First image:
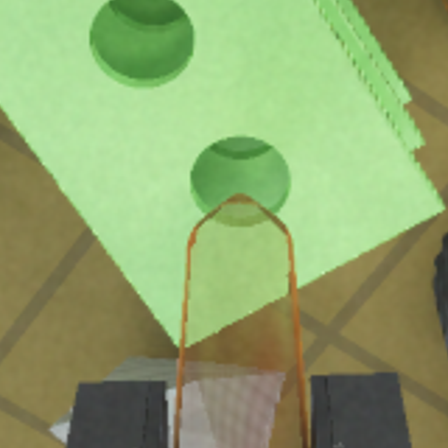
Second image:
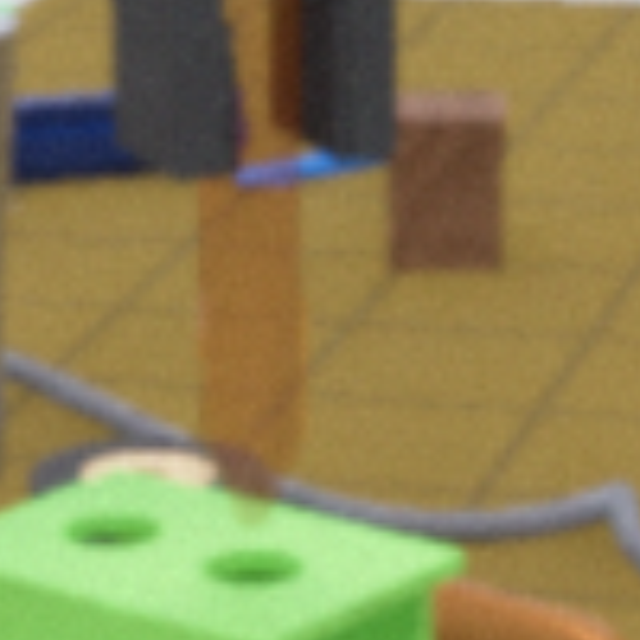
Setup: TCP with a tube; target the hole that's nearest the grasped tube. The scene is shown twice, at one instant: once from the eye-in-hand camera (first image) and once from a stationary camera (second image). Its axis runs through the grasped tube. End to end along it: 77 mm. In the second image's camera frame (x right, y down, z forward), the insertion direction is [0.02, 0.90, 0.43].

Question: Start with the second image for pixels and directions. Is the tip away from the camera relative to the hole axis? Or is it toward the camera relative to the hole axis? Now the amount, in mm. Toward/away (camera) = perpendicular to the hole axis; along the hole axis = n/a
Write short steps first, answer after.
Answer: The second image: tip at [252, 524], hole at [253, 567]
The first image: tip at [240, 204], hole at [240, 182]
Let g be the gap along the axis, d the offset away from the second image's camera, and s the offset to the right in the second image
s ≈ 0.0 mm
In the second image it looks 5.3 mm out along the axis: 0.94 g + 0.34 d = 5.3
In the first image it looks 2.7 mm out along the axis: 0.47 g - 0.83 d + 0.29 s = 2.7
Solving: g = 5.7 mm, d = -0.1 mm
So: 0.1 mm toward
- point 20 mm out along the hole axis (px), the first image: [240, 266]
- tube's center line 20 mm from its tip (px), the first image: [240, 293]
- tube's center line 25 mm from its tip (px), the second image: [251, 328]
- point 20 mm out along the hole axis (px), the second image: [251, 413]
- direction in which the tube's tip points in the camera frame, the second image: [0.02, 0.90, 0.43]
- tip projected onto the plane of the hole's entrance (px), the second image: [253, 567]
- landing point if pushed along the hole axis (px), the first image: [240, 182]
